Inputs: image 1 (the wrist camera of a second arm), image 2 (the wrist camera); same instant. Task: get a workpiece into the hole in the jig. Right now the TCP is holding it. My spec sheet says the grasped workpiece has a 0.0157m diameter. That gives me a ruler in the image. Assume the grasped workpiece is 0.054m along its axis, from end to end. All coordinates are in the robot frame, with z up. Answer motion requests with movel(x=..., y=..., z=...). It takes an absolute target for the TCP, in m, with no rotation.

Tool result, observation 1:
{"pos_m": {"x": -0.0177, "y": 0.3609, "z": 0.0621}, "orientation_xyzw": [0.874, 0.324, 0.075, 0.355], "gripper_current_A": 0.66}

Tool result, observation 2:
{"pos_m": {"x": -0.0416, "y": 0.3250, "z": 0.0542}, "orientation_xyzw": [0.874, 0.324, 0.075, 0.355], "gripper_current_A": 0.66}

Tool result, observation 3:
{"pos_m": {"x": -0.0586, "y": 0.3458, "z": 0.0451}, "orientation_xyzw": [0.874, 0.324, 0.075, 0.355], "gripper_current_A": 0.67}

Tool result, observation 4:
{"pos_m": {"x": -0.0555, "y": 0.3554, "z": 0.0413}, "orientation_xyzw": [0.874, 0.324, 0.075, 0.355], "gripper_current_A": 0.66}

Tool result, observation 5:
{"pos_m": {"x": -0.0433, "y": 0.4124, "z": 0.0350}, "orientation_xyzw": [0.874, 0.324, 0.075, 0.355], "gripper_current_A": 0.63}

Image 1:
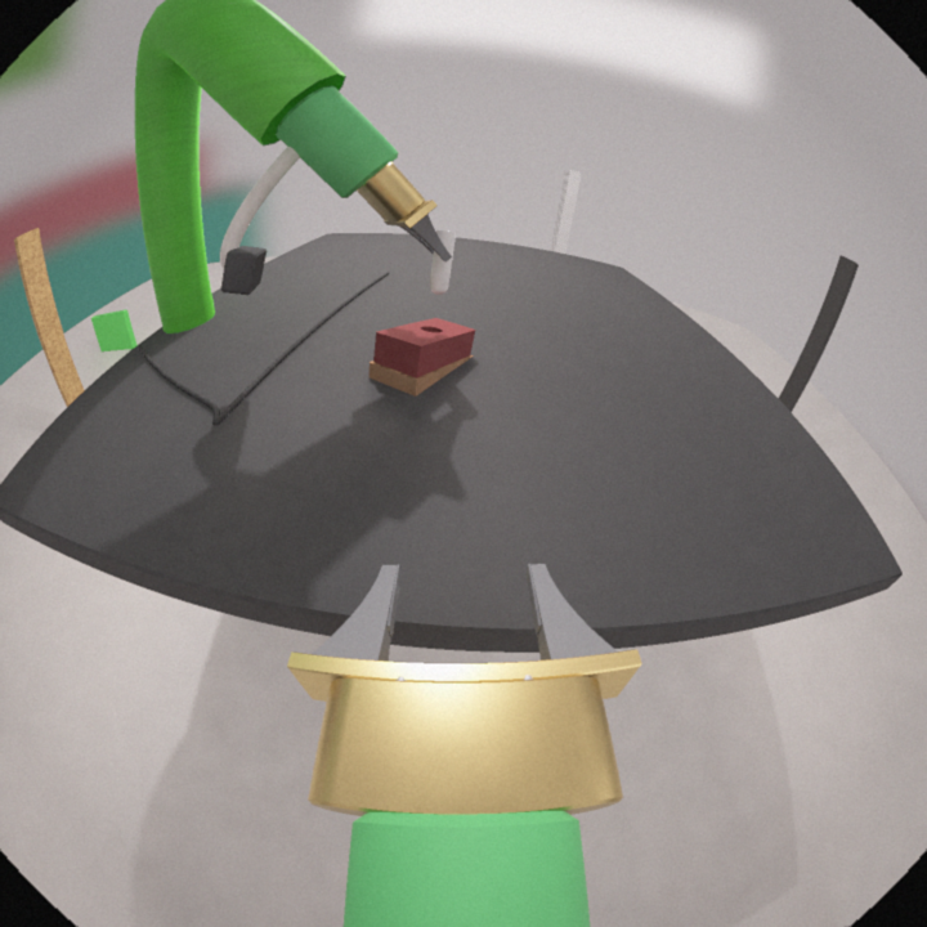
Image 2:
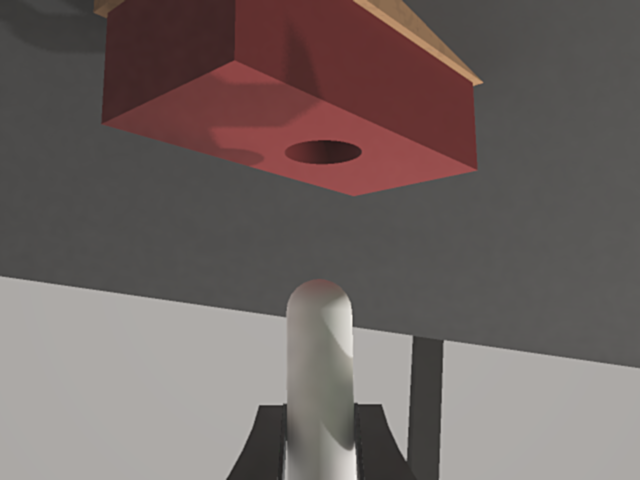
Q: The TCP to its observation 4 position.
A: movel(x=-0.0555, y=0.3554, z=0.0413)

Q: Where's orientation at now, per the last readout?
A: [0.874, 0.324, 0.075, 0.355]
